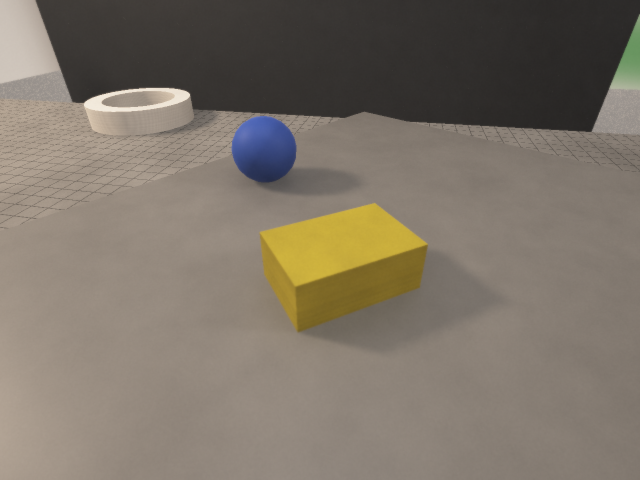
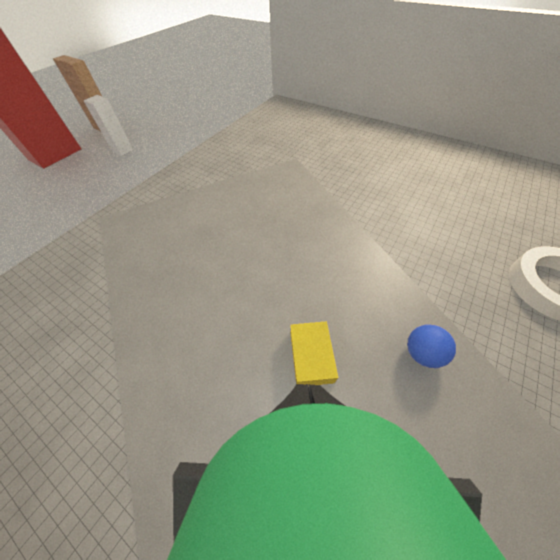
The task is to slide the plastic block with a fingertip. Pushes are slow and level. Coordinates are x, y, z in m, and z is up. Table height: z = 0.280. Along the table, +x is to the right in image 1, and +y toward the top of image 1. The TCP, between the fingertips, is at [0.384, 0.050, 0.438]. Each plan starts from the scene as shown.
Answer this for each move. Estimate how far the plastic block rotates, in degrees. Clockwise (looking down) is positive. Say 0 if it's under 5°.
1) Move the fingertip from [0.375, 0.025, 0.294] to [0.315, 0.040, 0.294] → -22
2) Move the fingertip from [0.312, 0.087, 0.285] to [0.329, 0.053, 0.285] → 37
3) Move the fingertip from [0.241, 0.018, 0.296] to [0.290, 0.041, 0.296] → 8
